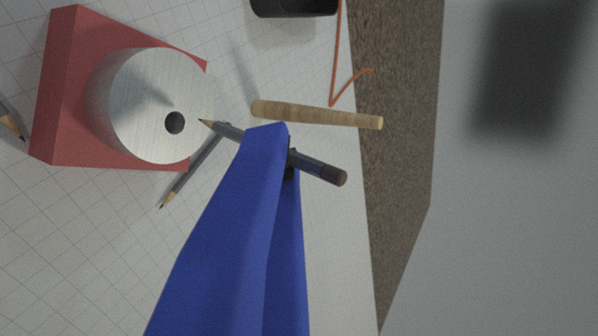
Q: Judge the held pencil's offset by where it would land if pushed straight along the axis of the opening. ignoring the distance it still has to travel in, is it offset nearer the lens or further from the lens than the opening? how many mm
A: further from the lens, 4.5 mm
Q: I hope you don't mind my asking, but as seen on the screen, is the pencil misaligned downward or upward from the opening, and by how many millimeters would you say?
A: Upward, 4.9 mm
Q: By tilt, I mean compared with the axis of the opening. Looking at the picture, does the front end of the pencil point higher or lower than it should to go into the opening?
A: higher
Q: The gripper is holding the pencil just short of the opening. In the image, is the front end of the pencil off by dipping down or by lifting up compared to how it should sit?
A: up
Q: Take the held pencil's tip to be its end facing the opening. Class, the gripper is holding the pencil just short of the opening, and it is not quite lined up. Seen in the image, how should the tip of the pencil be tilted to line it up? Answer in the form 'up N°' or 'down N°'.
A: down 9°
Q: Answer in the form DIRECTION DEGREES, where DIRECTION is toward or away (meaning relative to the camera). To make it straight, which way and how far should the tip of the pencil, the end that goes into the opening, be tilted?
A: toward 2
